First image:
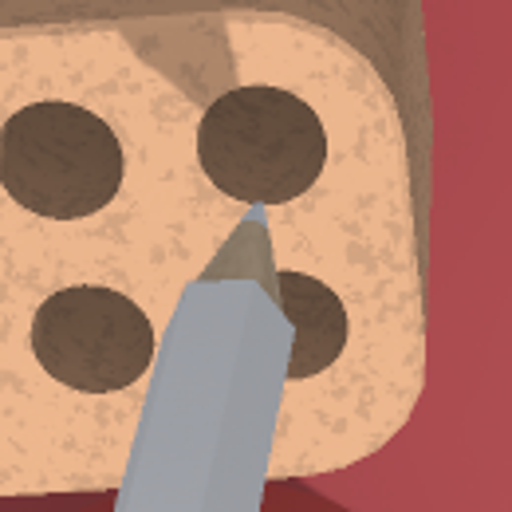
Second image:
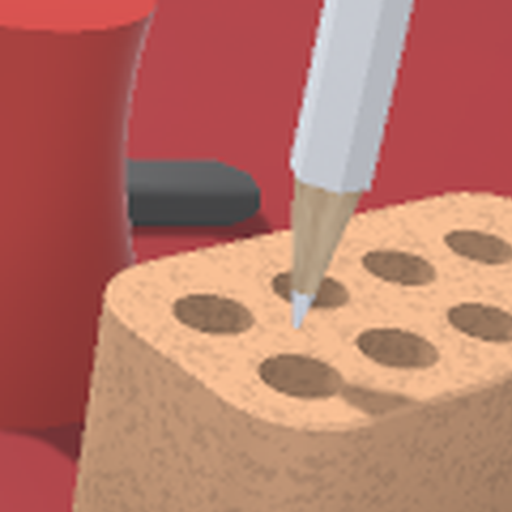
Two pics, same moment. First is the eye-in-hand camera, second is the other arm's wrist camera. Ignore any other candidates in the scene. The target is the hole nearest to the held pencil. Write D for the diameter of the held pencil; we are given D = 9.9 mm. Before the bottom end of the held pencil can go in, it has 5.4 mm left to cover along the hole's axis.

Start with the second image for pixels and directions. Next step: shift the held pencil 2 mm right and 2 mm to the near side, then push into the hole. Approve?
Not yet. Swing the held pencil's rear end 2 degrees to the near side, pivoting on its leading end. Then make that move, and push it straight in.
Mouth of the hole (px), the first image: [261, 146]
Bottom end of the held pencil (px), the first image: [258, 207]
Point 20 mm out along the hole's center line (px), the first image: [243, 263]
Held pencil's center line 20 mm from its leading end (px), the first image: [228, 334]
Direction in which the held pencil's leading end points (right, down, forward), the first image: [0.07, -0.61, 0.79]
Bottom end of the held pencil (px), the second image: [295, 326]
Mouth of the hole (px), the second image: [301, 376]
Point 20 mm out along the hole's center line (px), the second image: [331, 227]
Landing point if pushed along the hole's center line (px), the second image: [287, 365]
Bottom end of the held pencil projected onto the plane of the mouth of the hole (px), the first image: [263, 176]
